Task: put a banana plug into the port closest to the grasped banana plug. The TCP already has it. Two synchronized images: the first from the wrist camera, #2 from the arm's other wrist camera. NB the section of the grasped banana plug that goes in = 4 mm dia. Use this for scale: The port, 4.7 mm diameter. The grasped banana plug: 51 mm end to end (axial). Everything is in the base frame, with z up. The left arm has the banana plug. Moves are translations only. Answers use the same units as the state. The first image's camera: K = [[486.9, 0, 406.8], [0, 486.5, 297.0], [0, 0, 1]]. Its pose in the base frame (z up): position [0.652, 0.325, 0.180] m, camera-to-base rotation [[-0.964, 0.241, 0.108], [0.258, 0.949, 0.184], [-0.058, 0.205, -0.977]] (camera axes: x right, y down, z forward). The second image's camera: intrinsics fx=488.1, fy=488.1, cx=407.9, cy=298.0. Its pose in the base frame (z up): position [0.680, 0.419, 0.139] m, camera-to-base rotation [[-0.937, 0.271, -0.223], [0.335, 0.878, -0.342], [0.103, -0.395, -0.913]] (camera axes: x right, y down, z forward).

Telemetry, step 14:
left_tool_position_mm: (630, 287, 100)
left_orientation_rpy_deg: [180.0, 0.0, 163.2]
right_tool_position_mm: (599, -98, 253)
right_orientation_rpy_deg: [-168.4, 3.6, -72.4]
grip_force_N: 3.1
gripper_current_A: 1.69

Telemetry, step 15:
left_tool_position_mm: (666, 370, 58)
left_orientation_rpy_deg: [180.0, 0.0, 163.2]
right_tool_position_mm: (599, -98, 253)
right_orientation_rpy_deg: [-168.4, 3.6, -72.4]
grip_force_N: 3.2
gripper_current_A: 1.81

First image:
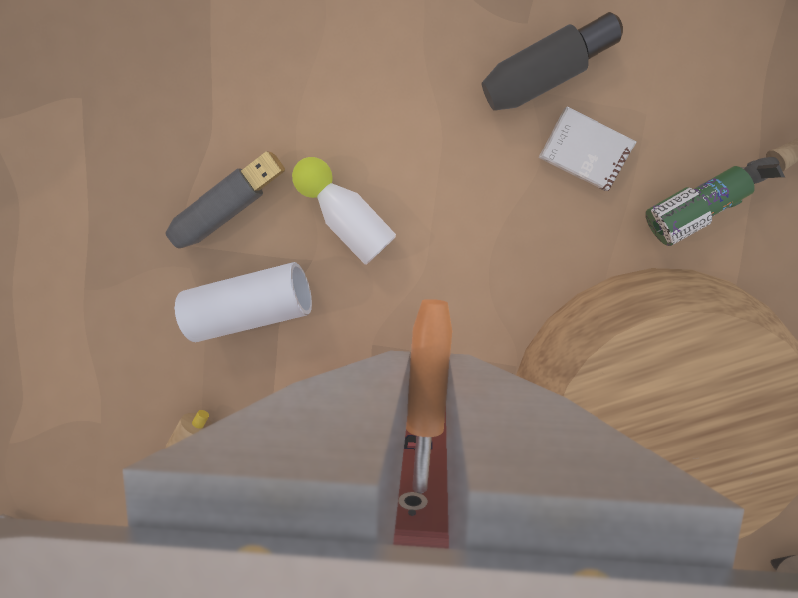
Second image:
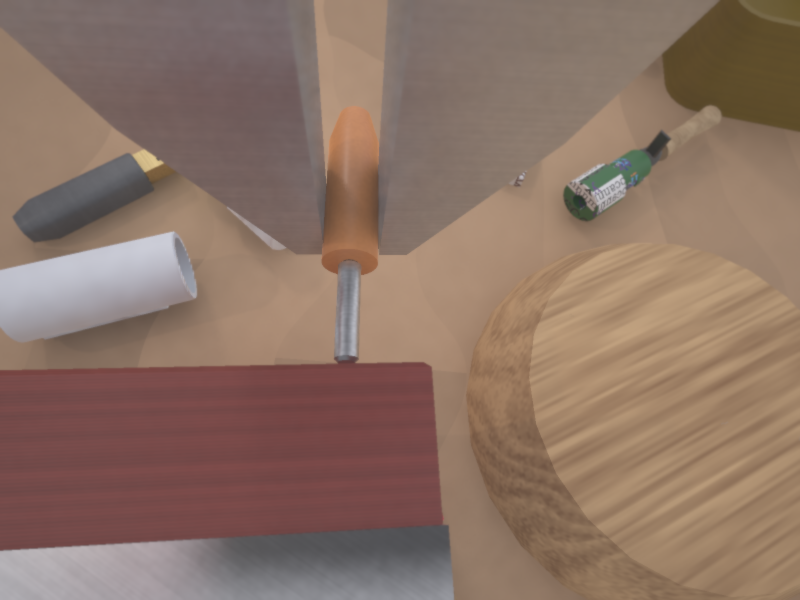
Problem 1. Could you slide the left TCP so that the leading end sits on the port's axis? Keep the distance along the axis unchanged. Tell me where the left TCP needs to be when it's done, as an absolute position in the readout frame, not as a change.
(668, 370, 58)
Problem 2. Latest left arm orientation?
[180.0, 0.0, 163.2]
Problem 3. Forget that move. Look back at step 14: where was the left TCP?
(630, 287, 100)
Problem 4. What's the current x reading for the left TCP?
666
